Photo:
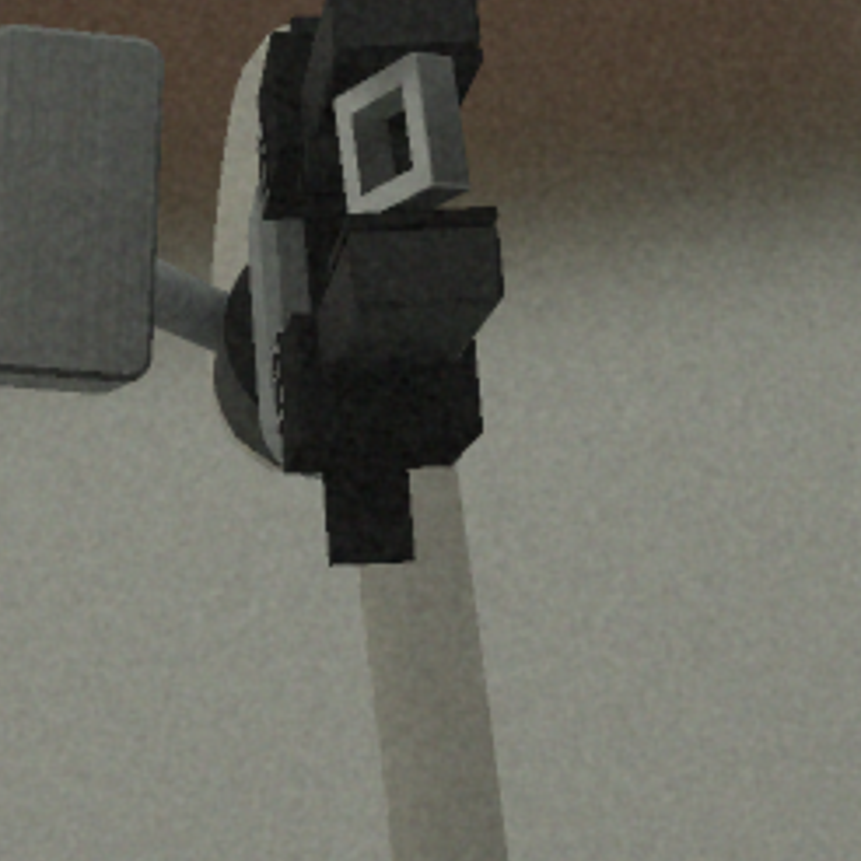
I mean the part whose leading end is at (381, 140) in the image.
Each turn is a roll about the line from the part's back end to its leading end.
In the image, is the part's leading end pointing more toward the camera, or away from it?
Toward
